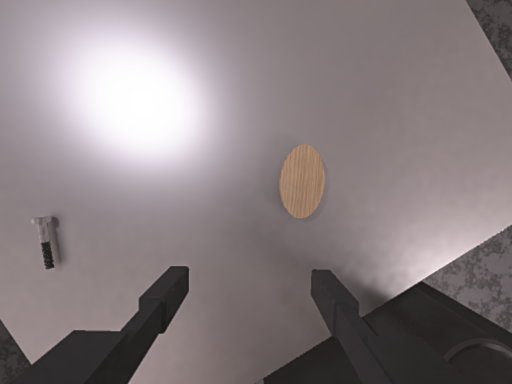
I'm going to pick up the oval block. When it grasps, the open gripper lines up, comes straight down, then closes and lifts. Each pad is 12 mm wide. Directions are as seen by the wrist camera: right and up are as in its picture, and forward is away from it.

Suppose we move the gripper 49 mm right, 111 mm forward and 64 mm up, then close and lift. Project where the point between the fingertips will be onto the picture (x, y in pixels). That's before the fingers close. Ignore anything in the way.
[303, 174]

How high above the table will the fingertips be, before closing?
6 mm

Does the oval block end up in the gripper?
Yes.

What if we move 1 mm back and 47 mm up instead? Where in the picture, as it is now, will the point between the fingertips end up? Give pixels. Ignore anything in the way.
[250, 192]

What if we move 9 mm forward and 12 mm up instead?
[250, 255]

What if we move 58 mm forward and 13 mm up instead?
[251, 237]

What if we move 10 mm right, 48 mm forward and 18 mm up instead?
[265, 231]
